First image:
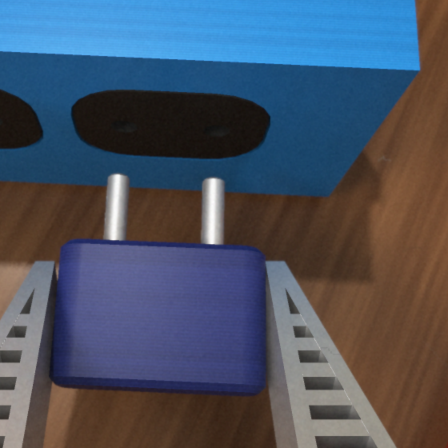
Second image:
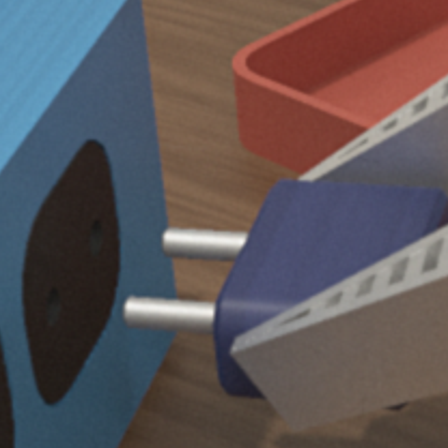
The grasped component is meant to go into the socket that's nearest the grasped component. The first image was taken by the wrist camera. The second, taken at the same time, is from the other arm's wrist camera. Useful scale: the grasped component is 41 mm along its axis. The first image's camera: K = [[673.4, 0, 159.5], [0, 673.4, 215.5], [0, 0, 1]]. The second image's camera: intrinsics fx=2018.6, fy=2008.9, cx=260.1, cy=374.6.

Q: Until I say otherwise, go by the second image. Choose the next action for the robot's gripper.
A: It's lined up and straight, so slide it straight in.
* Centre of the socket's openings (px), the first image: (170, 128)
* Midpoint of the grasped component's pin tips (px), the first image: (166, 178)
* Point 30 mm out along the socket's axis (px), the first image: (162, 271)
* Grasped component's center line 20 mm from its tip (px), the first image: (162, 276)
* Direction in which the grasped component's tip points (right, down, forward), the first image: [0.04, -0.95, 0.30]
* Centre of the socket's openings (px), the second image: (75, 271)
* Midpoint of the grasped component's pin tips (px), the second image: (146, 276)
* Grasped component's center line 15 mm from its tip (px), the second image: (247, 283)
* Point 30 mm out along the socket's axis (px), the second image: (274, 286)
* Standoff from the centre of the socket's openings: 11.0 mm
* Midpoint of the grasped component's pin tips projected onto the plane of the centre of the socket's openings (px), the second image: (74, 271)
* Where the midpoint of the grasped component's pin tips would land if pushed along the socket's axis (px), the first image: (168, 128)
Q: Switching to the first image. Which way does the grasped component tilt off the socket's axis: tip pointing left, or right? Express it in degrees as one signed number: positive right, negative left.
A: 0
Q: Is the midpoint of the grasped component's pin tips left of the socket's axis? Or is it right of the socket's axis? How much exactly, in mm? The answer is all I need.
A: 0.3 mm left
